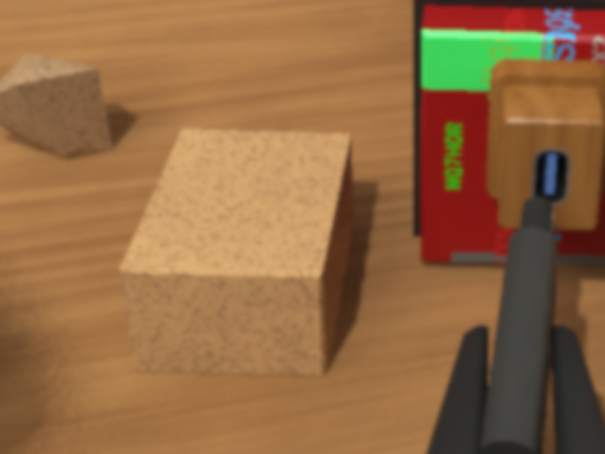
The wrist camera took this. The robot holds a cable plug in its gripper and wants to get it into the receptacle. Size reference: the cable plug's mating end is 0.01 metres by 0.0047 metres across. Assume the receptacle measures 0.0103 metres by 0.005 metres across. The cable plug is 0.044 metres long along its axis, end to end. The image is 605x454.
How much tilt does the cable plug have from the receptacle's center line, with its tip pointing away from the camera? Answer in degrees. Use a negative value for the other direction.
-5.2
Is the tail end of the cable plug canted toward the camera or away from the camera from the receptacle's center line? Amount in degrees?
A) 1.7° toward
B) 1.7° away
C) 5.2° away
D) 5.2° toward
C
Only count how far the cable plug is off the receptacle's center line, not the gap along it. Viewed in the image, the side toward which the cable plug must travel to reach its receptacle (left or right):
Right
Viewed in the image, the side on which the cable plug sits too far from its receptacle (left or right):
Left
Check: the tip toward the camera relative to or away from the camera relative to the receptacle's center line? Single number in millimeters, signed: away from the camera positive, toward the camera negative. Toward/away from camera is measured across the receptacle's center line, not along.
4
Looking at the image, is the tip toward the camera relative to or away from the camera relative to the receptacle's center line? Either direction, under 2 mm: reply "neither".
away
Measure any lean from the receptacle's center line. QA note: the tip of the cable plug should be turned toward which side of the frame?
Left
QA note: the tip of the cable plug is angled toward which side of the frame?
Right
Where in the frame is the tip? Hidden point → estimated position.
(538, 219)
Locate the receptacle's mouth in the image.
(551, 177)
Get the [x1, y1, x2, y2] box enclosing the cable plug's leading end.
[523, 196, 553, 242]
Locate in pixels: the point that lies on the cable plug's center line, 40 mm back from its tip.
(512, 449)
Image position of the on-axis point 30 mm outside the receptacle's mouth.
(560, 314)
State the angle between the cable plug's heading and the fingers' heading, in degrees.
8.0°
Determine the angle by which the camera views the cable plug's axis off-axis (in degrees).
45.1°
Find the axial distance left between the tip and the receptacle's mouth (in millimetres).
6 mm
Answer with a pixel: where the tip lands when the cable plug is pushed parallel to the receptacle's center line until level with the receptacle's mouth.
(537, 197)
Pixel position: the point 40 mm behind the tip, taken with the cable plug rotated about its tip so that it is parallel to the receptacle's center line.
(548, 429)
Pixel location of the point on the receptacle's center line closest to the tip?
(552, 199)
